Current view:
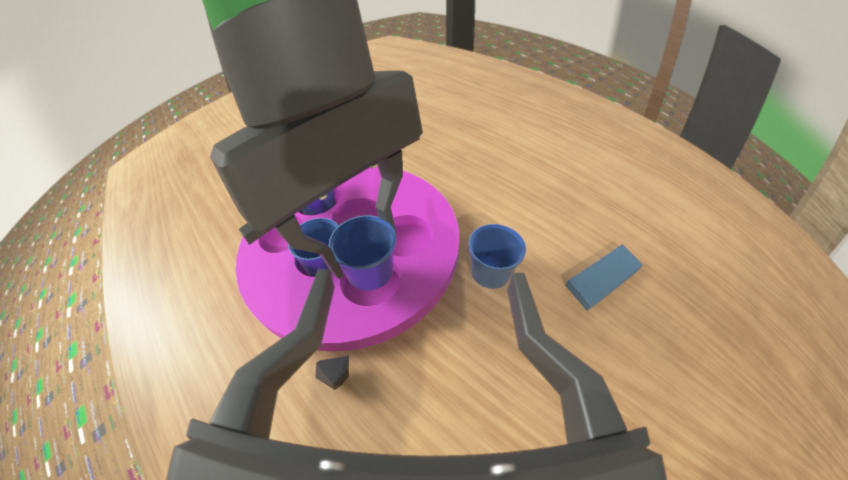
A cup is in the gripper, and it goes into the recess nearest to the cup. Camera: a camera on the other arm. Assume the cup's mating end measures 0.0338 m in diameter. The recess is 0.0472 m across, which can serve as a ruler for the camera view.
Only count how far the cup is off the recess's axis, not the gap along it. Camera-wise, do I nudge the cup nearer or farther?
farther

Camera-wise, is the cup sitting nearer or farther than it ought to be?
nearer

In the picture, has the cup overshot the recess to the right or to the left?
It has overshot to the right.

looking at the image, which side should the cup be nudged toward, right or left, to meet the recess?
left
